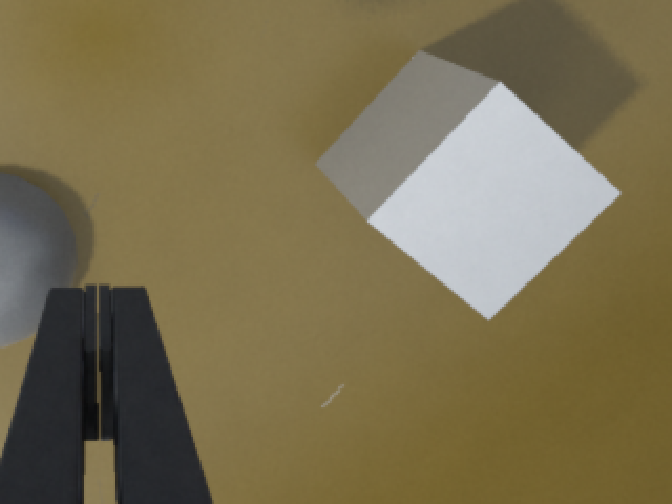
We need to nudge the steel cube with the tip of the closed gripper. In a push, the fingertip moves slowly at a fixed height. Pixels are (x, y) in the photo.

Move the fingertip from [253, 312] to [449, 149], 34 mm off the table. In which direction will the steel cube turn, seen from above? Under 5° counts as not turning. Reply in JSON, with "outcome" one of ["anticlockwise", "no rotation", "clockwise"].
{"outcome": "clockwise"}
